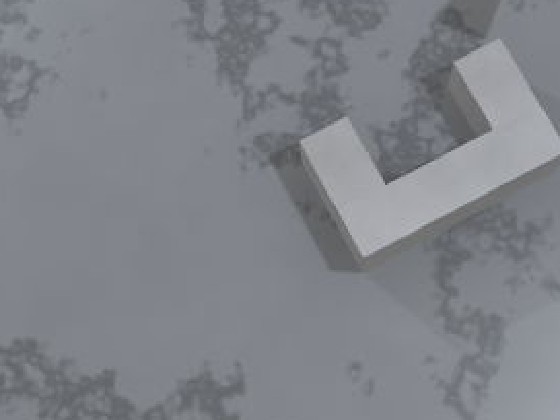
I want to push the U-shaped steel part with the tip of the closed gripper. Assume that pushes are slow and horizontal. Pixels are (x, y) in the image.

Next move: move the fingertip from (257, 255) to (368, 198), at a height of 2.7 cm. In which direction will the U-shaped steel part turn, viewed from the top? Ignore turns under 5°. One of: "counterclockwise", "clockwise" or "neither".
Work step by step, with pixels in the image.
In the image, it goes mostly right.
The center of mass is at (436, 166). Projected to the push's height, it's at (438, 161).
The push's line passes through the center of mass.
Pushing right, through the center of mass, slides it with almost no turn.
Answer: neither
